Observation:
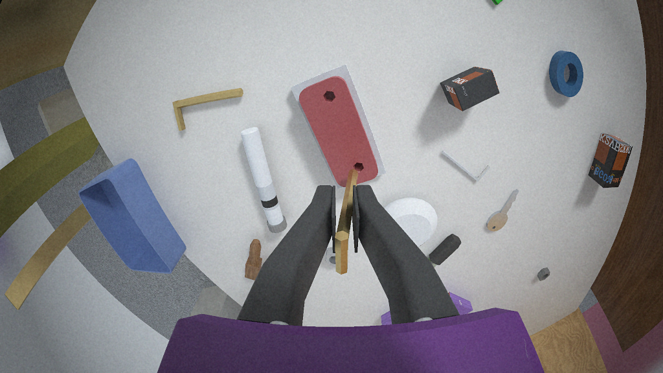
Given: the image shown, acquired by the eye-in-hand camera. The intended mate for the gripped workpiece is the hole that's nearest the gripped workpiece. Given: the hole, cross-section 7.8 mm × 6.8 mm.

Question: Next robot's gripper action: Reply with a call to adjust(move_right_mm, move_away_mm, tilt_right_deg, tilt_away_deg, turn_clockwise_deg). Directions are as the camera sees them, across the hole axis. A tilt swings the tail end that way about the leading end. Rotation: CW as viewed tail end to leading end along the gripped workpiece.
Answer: adjust(3.7, -0.4, 5, -2, -21)

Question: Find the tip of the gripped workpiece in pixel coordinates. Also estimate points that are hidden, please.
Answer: [353, 172]

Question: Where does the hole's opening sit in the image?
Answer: [358, 167]

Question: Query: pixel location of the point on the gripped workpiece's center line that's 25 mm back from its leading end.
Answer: [350, 193]

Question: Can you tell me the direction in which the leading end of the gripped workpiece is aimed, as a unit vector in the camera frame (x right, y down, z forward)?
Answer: [0.14, -0.56, 0.81]

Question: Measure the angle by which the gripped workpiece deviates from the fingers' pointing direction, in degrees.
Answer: 9

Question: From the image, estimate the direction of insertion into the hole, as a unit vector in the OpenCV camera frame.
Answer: [0.05, -0.54, 0.84]

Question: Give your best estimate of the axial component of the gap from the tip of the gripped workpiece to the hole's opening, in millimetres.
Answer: 7.2

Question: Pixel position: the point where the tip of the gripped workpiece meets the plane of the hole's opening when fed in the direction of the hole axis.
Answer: [353, 168]

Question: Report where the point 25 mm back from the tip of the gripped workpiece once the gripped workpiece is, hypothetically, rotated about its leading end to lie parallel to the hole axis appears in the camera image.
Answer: [353, 192]
